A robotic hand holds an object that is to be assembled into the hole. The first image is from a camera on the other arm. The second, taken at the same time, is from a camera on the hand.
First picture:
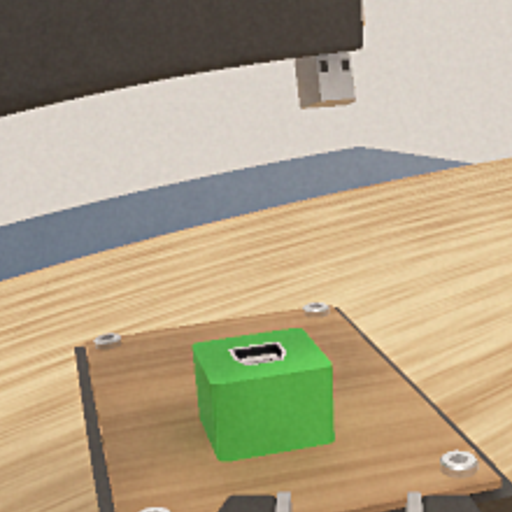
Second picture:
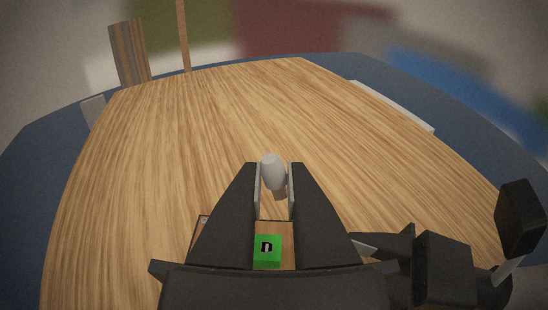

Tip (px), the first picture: (330, 104)
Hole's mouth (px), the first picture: (259, 354)
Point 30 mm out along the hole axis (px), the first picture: (248, 189)
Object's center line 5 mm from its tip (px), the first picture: (327, 74)
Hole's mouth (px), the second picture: (266, 247)
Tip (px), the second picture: (281, 195)
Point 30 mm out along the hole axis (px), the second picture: (265, 225)
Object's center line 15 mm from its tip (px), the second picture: (275, 177)
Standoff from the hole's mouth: 44 mm
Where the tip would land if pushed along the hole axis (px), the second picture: (279, 233)
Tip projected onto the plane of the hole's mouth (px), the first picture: (338, 361)
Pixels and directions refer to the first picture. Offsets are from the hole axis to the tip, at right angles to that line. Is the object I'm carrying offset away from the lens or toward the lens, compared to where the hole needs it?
It's offset toward the lens.
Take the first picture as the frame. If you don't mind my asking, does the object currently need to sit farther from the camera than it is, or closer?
farther
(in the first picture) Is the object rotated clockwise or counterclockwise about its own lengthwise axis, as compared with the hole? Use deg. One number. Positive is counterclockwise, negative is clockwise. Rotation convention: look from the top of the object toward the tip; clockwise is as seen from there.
3
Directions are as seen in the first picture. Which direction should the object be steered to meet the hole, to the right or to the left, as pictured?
It should be steered to the left.
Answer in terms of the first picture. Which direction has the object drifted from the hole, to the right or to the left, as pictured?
It has drifted to the right.
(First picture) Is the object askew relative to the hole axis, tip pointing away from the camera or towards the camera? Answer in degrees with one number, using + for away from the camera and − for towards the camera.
-13
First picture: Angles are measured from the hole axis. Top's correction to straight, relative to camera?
13° toward the camera.
